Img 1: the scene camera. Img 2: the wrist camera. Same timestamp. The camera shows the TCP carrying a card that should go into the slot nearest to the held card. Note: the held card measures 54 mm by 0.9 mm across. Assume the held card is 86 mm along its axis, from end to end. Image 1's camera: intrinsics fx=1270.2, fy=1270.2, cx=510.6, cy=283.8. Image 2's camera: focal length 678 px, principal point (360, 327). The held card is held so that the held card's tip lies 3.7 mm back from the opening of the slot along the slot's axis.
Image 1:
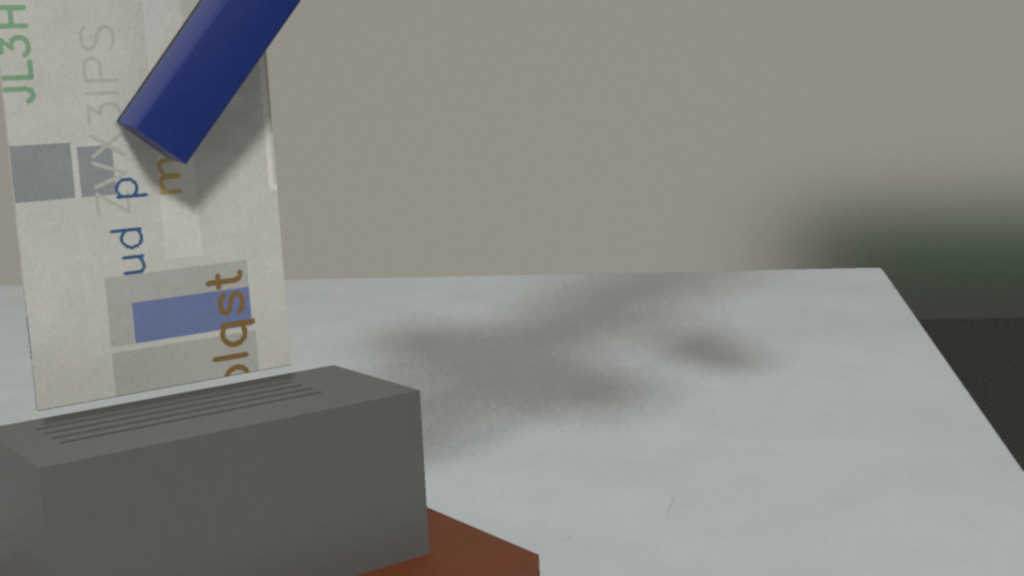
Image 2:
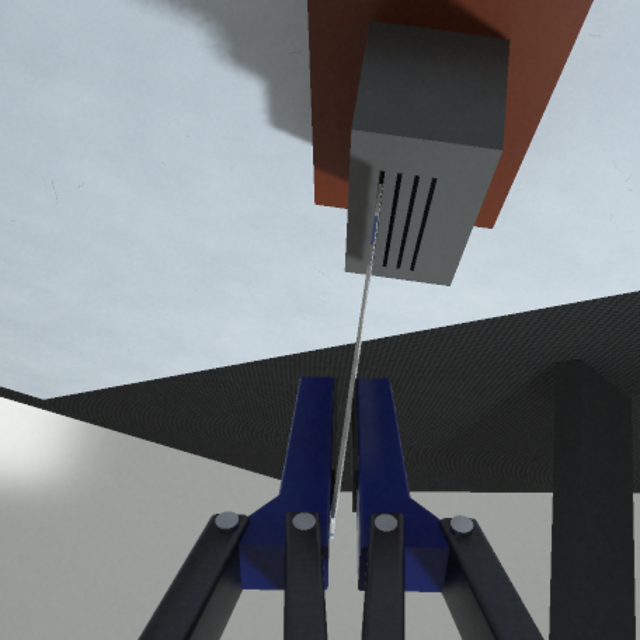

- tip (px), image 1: (171, 386)
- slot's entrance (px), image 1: (172, 404)
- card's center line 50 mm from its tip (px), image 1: (148, 142)
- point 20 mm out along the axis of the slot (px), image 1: (163, 308)
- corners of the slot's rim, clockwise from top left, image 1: (41, 427), (286, 382), (289, 383), (43, 429)
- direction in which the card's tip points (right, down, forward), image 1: [0.05, 0.99, 0.15]
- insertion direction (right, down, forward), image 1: [0.05, 0.99, 0.15]
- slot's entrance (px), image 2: (375, 223)
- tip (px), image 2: (374, 234)
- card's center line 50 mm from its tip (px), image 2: (351, 393)
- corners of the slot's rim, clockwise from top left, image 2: (379, 172), (384, 173), (373, 263), (369, 263)
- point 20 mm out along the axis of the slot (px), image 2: (367, 282)
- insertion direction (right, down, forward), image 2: [0.13, -0.92, 0.37]
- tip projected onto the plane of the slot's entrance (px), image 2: (376, 223)
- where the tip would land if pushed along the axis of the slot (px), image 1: (172, 404)
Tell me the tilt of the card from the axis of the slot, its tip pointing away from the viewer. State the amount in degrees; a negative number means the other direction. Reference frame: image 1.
-0.1
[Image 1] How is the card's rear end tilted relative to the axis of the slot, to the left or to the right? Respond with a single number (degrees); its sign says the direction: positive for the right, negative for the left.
-0.2
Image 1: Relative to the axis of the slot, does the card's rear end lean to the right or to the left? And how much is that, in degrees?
left, 0.2°
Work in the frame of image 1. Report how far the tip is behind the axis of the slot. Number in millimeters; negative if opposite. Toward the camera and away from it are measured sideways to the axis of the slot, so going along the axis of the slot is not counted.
0
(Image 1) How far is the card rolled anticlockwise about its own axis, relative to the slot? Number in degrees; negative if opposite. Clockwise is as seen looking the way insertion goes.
0.0
